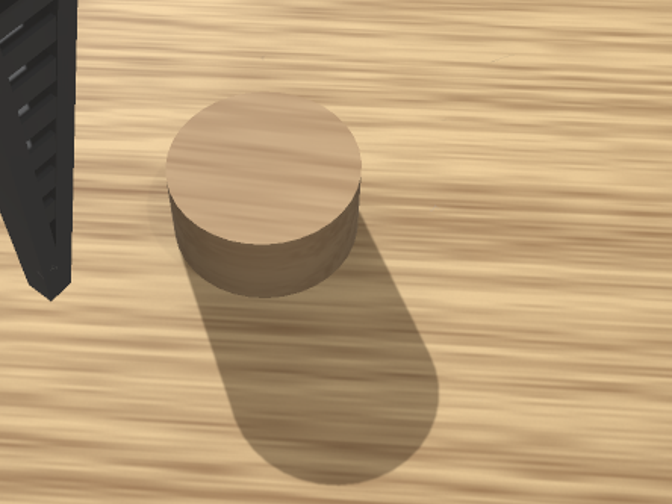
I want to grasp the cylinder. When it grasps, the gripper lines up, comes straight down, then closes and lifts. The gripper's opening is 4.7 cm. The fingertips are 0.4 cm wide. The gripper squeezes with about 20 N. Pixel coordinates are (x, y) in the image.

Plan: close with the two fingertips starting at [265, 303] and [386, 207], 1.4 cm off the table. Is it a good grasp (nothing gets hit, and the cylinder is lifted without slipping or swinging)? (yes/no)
no
